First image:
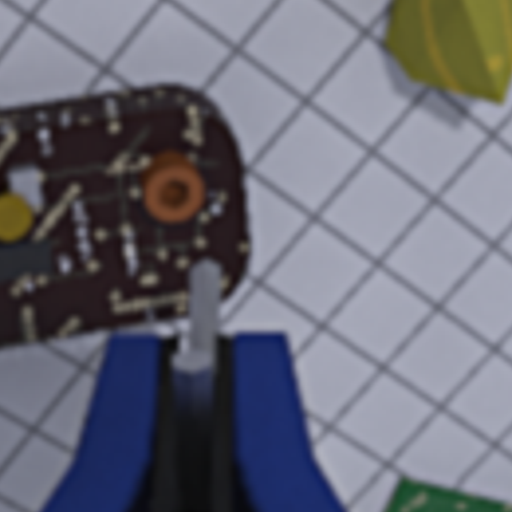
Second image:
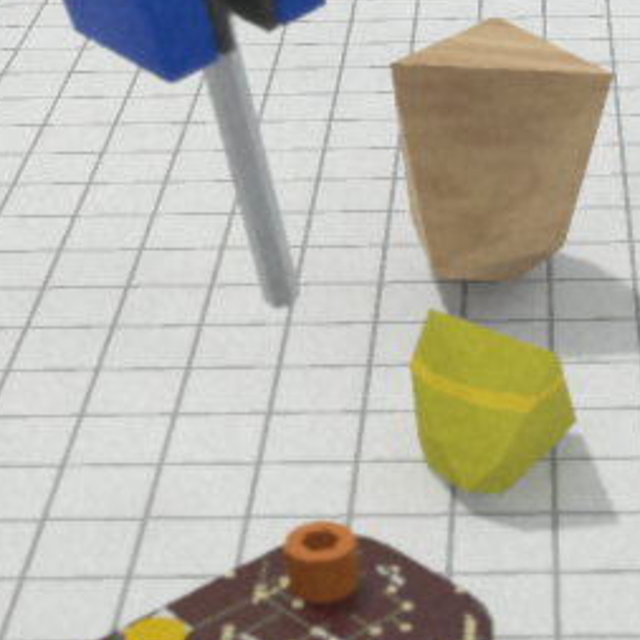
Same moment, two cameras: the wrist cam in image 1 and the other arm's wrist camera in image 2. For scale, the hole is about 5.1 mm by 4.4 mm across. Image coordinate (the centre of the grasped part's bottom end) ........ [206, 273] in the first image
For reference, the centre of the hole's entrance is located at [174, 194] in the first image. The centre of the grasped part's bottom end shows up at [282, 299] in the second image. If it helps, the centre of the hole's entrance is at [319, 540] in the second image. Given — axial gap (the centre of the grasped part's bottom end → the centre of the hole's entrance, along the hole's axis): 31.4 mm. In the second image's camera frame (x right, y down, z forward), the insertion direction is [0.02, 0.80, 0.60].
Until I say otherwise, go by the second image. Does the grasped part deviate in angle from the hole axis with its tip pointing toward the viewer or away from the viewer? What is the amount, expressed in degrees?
away, 7.7°

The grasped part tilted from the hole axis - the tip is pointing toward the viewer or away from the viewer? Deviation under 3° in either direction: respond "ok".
away

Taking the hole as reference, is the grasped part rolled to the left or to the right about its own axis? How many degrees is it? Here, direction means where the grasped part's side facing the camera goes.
Hard to tell from this view: probably between 23.0° left and 8.0° right. A closer look or another angle would help.

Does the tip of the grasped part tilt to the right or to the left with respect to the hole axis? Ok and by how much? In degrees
right, 7.3°

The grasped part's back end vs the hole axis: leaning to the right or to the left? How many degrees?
left, 7.3°

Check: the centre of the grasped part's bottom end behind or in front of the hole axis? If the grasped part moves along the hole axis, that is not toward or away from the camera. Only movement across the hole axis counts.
behind

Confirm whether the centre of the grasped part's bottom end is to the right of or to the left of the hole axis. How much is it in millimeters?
left, 2 mm

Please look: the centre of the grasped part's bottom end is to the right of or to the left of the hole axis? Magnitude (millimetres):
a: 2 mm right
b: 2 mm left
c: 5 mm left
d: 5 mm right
b

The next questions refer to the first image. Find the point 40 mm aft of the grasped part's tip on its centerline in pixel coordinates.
[200, 455]

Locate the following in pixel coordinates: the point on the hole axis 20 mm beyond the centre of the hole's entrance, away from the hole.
[195, 252]

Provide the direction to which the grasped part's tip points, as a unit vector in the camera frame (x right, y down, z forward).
[-0.06, -0.61, 0.79]

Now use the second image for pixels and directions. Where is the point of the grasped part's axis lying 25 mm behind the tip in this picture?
[232, 100]

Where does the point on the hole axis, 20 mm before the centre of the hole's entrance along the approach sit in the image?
[306, 395]

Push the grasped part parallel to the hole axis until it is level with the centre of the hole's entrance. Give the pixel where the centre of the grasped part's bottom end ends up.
[306, 533]

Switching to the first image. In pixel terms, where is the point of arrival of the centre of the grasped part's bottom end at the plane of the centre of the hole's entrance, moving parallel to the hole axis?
[171, 179]

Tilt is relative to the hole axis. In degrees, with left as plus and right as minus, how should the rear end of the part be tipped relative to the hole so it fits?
-10.6°
